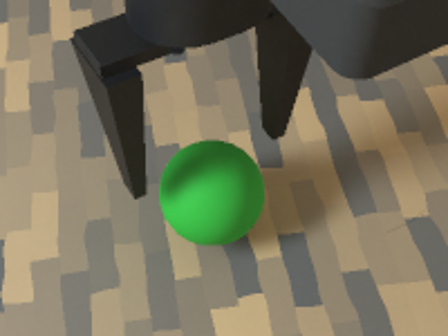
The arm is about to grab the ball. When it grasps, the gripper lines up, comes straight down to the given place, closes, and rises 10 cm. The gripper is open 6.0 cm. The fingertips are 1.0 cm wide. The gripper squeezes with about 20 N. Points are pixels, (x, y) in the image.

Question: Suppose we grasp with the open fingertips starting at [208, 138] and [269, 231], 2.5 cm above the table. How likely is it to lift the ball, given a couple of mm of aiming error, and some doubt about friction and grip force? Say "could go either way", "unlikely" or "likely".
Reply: could go either way
